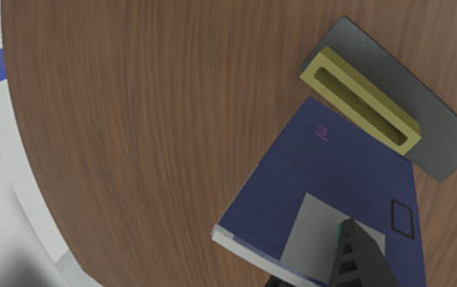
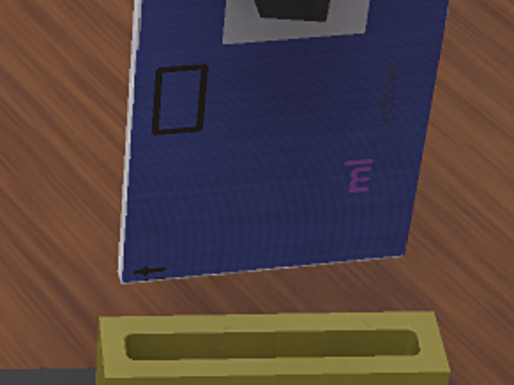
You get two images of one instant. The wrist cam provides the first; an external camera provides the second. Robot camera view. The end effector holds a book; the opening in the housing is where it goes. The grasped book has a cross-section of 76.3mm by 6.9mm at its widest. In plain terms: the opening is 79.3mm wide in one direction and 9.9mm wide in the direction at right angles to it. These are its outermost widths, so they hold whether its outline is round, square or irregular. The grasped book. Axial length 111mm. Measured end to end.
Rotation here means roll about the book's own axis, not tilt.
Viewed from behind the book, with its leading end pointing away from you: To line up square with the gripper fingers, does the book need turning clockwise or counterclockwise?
Clockwise
